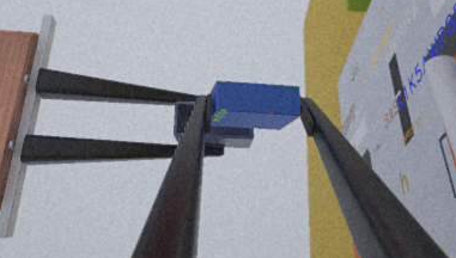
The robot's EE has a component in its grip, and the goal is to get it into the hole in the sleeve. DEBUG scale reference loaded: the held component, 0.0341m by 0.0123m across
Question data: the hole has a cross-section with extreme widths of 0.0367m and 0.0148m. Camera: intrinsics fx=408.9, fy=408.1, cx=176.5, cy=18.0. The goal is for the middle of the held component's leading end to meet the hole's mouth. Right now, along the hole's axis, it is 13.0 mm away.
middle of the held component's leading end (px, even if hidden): [242, 114]
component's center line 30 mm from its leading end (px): [257, 99]
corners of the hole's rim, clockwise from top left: [178, 103], [250, 106], [250, 135], [176, 133]
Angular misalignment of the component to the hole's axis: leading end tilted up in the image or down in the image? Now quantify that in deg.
up, 1°
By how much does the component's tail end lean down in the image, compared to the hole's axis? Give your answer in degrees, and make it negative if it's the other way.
1
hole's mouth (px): [213, 119]
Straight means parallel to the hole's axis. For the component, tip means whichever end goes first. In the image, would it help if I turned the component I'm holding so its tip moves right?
Yes
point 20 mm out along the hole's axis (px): [213, 109]
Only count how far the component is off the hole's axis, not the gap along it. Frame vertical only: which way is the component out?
Toward the bottom
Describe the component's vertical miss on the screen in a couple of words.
Too far down
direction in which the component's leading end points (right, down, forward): [-0.06, 0.43, 0.90]
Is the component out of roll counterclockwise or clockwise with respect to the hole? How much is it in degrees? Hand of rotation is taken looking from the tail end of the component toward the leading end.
0°
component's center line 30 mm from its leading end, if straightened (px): [246, 97]
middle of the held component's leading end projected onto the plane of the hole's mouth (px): [241, 120]
